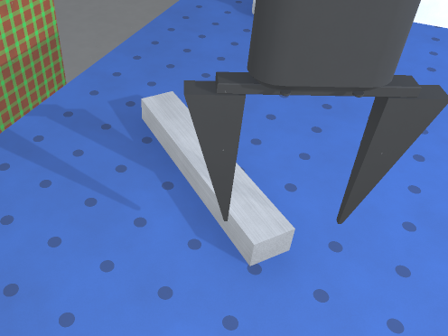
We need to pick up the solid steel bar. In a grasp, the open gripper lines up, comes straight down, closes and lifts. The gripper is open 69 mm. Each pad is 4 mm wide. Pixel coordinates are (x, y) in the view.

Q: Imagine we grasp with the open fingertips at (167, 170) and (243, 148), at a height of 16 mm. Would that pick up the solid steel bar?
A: Yes.
